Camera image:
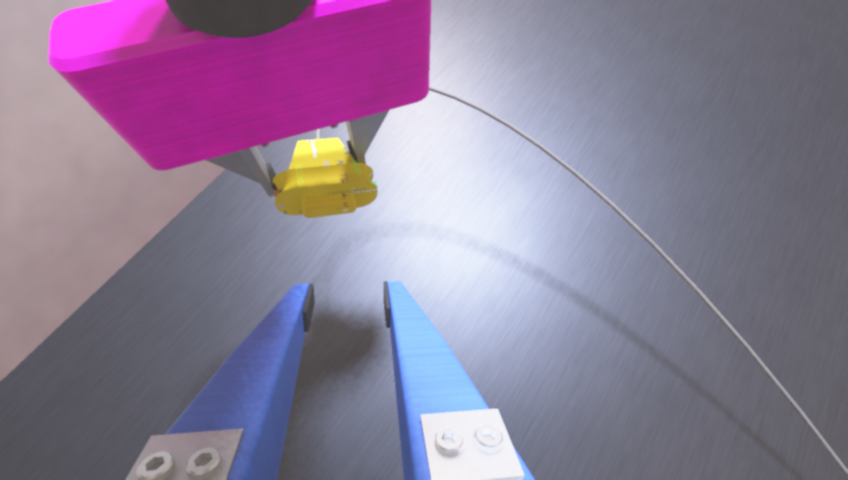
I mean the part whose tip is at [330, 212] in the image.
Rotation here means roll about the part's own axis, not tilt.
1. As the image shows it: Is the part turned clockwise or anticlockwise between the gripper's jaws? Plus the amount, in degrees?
9° clockwise
